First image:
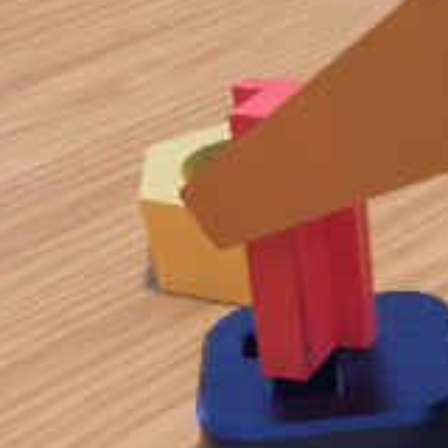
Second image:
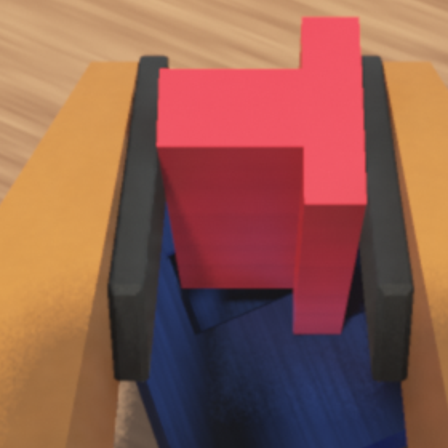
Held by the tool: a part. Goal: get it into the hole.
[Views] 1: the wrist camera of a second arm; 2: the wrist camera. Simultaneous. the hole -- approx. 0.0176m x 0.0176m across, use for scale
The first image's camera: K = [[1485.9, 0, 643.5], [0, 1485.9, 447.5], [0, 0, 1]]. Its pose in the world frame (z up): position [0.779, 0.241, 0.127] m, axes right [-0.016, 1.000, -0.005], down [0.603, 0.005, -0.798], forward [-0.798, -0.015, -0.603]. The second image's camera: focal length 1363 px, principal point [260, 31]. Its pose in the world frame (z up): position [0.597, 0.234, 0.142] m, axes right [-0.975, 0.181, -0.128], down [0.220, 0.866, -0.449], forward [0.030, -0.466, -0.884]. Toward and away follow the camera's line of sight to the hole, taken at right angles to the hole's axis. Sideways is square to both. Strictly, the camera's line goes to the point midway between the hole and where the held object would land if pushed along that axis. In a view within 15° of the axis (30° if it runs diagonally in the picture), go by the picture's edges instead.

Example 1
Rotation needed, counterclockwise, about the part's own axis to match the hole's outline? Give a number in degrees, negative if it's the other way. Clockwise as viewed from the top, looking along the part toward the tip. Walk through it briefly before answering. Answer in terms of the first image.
Across its tip, its midline runs from [254, 347] to [358, 358]
Matched to the hole, that would run from [249, 356] to [362, 349]
So it's rolled about 22° clockwise
=> 22

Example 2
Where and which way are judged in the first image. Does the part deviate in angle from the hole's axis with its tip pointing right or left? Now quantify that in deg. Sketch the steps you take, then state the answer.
Tip at [306, 353]
30 mm back along its center line: [283, 144]
If it were straight, that would be at [272, 156]
The difference has a component of 12.2 px right
At about 7.96 px/mm, that's 12.2 / 7.96 = 1.5 mm
Its top leans asin(1.5 / 30) = 3° that way, so its tip points left
=> left, 3°

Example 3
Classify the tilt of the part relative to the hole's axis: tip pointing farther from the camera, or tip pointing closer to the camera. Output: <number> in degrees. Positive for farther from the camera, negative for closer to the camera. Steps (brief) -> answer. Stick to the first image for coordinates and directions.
Tip at [306, 353]
30 mm back along its center line: [283, 144]
If it were straight, that would be at [272, 156]
The difference has a component of 11.9 px farther from the camera
At about 3.37 px/mm, that's 11.9 / 3.37 = 3.5 mm
Its top leans asin(3.5 / 30) = 7° that way, so its tip points closer to the camera
=> -7
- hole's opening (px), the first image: [306, 359]
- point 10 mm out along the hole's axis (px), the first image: [295, 298]
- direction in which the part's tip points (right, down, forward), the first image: [-0.01, 0.87, 0.50]
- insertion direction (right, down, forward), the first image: [0.00, 0.80, 0.60]
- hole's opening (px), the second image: [263, 258]
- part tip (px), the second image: [260, 256]
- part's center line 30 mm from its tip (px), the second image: [260, 139]
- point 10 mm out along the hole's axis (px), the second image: [249, 226]
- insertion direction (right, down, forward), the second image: [0.13, 0.45, 0.88]
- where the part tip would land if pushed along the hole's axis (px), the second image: [262, 260]
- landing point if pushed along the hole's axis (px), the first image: [307, 360]

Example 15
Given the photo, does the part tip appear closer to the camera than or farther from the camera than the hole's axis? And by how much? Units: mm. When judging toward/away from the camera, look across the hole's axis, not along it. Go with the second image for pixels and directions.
closer, 0.1 mm
